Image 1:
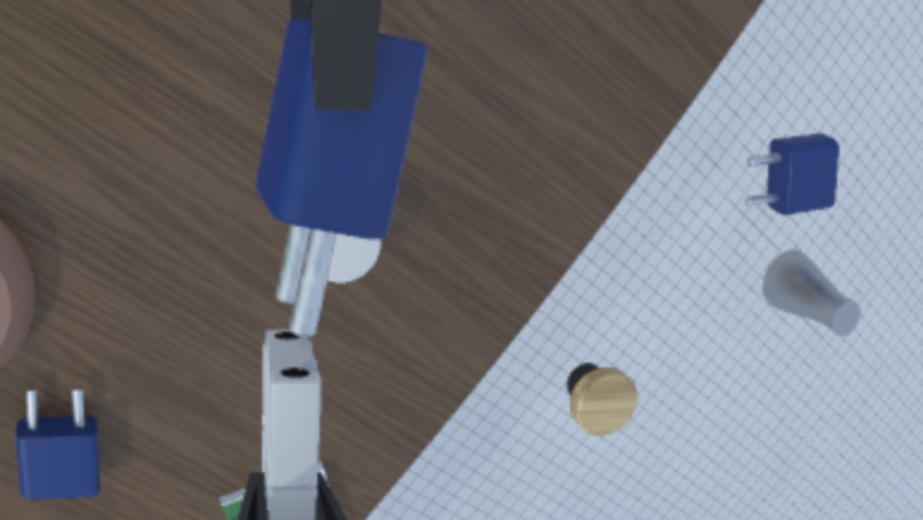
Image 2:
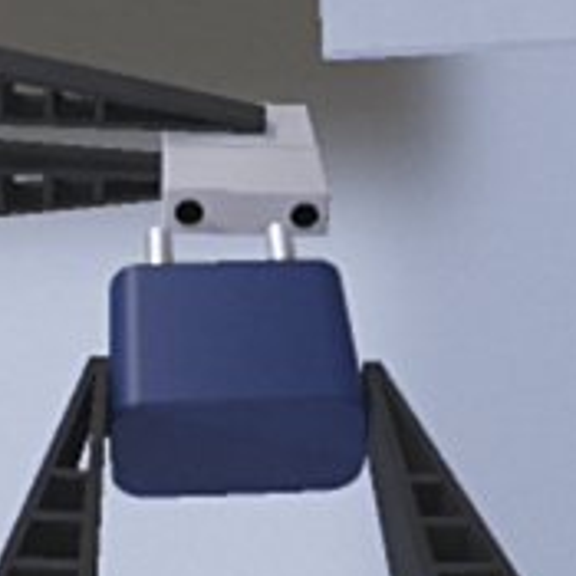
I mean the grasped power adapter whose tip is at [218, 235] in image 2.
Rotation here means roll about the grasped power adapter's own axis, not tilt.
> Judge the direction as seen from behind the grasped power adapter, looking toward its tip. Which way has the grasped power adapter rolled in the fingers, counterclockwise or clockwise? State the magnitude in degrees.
Counterclockwise, 3°

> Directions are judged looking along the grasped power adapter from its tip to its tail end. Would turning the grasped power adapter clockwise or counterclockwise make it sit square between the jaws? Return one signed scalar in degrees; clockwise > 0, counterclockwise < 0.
-3

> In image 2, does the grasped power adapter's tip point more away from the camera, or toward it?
Away

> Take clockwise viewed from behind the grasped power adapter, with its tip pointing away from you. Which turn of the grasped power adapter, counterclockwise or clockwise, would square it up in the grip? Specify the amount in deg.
Clockwise, 3°

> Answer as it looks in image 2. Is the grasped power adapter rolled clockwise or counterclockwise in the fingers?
Counterclockwise
